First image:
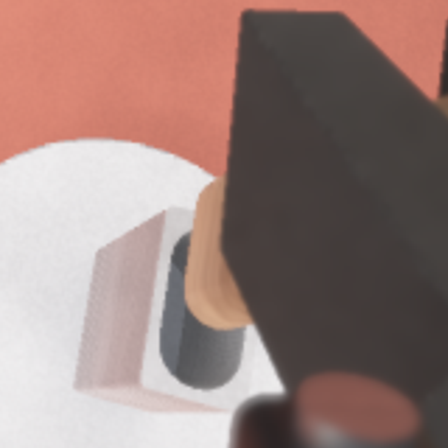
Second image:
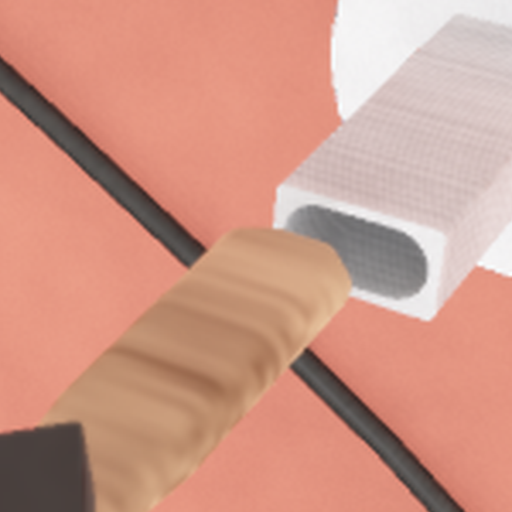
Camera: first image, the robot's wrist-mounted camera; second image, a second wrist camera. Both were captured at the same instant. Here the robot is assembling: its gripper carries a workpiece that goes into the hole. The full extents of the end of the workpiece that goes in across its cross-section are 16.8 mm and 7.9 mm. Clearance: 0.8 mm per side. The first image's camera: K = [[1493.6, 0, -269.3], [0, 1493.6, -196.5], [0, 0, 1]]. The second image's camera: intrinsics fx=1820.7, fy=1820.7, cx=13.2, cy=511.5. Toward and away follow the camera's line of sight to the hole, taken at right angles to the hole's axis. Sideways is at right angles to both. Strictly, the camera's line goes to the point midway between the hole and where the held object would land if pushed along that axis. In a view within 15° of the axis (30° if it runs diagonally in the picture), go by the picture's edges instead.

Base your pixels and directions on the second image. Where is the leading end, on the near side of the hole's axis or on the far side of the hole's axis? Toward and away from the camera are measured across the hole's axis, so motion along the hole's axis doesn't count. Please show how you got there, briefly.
The second image: leading end at x=299, y=252, hole at x=354, y=252
The first image: leading end at x=216, y=255, hole at x=206, y=306
Let g be the gap along the axis, d the offset away from the second image's camera, and s the offset to the right in the second image
s ≈ -4.6 mm
In the second image it looks 4.2 mm out along the axis: 0.61 g + 0.79 d + 0.01 s = 4.2
In the first image it looks -5.0 mm across the axis (down is positive): -0.86 d + 0.51 s = -5.0
Solving: g = 3.0 mm, d = 3.1 mm
Answer: Far side

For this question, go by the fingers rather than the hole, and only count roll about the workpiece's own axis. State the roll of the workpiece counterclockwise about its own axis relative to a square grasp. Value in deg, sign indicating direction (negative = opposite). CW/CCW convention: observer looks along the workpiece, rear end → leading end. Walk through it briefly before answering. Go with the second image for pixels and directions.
Across its leading end, its midline runs from x=261, y=240 to x=339, y=265
Square in the fingers, that would run from x=261, y=248 to x=339, y=257
So it's rolled about 12° clockwise
Answer: -12

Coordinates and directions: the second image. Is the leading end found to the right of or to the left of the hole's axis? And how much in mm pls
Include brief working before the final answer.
Leading end at x=299, y=252, hole at x=354, y=252
Gap along the axis ≈ 3.0 mm
Pushed straight in, it lands at x=311, y=240
Its miss has a component of 39.6 px left
Scale that way ≈ 8.55 px/mm
Offset = 39.6 / 8.55 = 4.6 mm
Answer: Left, 4.6 mm

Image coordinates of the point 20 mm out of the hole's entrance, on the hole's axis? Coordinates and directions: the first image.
x=250, y=294

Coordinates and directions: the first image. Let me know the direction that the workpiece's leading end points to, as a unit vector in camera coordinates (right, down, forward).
[0.06, 0.37, 0.93]

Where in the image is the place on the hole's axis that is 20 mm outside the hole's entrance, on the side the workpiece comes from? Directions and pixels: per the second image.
x=276, y=337

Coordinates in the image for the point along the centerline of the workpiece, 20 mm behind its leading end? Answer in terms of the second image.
x=218, y=337

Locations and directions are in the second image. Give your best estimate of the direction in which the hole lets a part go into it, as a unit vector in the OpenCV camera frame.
[0.54, -0.56, 0.63]

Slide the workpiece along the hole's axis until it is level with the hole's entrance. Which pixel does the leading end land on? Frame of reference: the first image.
x=210, y=258
